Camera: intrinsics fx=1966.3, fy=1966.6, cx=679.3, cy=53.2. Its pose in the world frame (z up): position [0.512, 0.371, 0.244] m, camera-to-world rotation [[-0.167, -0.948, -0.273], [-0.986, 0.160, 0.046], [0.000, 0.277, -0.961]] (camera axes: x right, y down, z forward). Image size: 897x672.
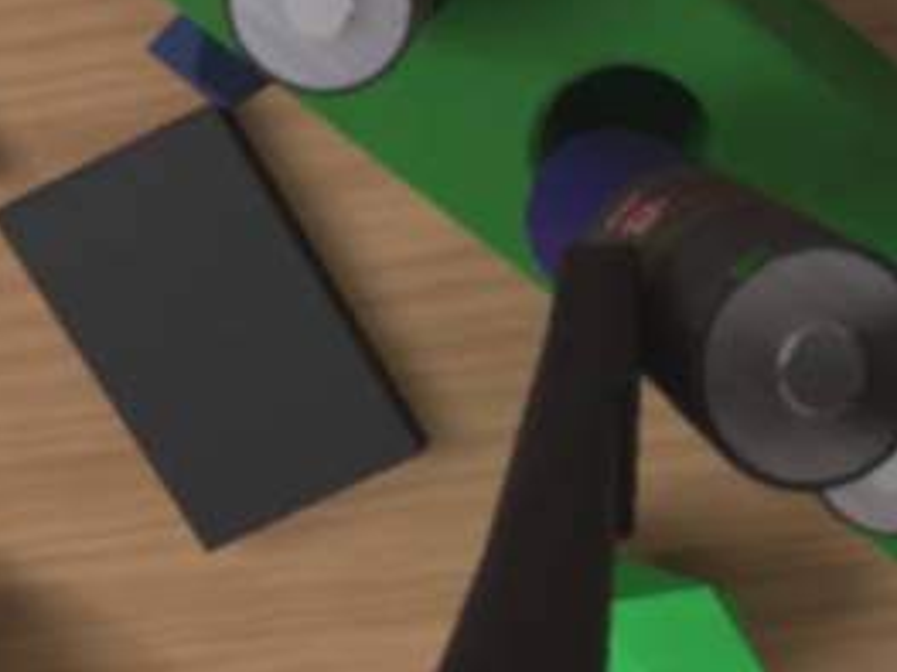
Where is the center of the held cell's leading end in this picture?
(613, 215)
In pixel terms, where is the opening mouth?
(626, 153)
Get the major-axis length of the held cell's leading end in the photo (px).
180
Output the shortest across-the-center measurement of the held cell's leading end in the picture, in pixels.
171
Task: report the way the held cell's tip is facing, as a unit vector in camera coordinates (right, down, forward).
[-0.25, -0.08, 0.96]
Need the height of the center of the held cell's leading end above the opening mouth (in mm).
13.1
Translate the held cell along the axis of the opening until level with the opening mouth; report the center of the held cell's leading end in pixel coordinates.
(617, 172)
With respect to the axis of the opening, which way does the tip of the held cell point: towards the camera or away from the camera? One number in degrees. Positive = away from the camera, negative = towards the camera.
12
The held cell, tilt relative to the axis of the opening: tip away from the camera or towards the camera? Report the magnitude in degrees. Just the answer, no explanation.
12° away
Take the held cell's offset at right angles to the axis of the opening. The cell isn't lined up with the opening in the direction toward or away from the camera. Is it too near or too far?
Too far
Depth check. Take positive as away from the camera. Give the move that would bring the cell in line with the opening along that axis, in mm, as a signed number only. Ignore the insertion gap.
-2.3
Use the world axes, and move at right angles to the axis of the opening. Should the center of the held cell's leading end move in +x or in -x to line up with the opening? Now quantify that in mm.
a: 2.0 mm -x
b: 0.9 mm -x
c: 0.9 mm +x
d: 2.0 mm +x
d
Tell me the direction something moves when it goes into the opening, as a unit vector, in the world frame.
[0.00, 0.00, -1.00]
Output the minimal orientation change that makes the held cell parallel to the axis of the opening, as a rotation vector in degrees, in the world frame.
[-16, -8, 0]
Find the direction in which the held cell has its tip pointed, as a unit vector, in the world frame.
[-0.14, 0.28, -0.95]
